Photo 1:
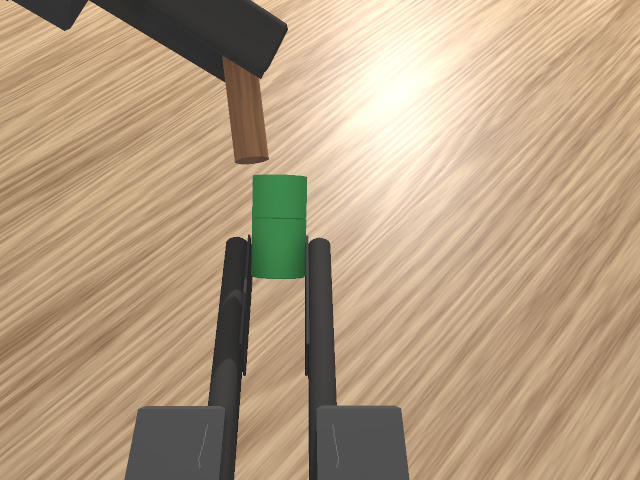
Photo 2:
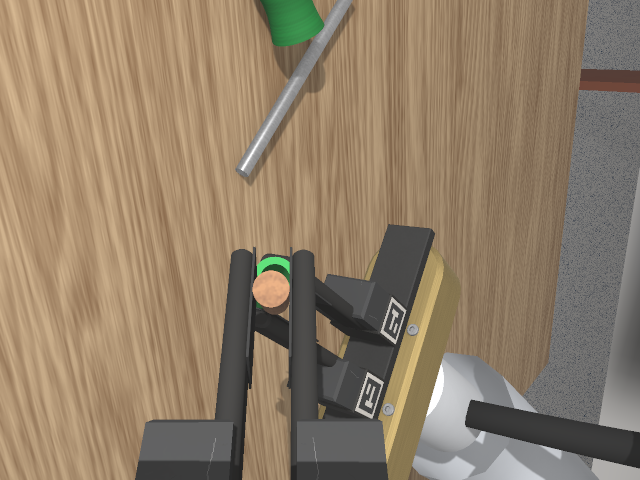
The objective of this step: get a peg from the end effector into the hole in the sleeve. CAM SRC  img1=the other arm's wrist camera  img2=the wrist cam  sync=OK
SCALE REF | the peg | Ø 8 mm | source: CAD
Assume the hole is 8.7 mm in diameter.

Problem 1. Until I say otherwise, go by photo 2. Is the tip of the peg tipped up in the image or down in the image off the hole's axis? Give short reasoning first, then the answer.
Tip at [275, 300]
30 mm back along its center line: [272, 291]
If it were straight, that would be at [290, 279]
The difference has a component of 12.8 px down in the image
At about 4.26 px/mm, that's 12.8 / 4.26 = 3.0 mm
Its tail end leans asin(3.0 / 30) = 6° that way, so its tip points up in the image
Answer: up
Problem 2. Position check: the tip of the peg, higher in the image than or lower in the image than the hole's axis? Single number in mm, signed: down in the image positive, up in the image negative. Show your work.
Tip at [275, 300], hole at [275, 278]
Gap along the axis ≈ 3.4 mm
Pushed straight in, it lands at [273, 302]
Its miss has a component of 23.7 px down in the image
Scale that way ≈ 3.43 px/mm
Offset = 23.7 / 3.43 = 6.9 mm
Answer: +6.9
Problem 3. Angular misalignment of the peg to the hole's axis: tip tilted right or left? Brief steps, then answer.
Tip at [275, 300]
30 mm back along its center line: [272, 291]
If it were straight, that would be at [290, 279]
The difference has a component of 18.4 px left
At about 4.3 px/mm, that's 18.4 / 4.3 = 4.3 mm
Its tail end leans asin(4.3 / 30) = 8° that way, so its tip points right
Answer: right
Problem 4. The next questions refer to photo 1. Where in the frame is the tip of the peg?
[251, 160]
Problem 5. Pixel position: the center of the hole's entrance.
[280, 176]
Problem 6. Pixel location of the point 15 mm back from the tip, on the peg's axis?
[244, 98]
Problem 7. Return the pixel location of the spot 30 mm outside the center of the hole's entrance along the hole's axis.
[282, 49]
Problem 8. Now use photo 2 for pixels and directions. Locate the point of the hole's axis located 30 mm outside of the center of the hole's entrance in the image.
[290, 253]
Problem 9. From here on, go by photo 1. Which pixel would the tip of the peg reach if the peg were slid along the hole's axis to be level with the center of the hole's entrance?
[251, 175]
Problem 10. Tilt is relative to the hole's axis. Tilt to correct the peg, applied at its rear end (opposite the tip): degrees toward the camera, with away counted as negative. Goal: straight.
6°
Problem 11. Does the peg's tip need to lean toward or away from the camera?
It needs to lean away from the camera.
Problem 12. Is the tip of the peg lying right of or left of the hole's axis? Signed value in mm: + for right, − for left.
-6.7
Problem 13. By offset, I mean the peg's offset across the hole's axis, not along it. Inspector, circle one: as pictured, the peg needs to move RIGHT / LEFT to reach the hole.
Right
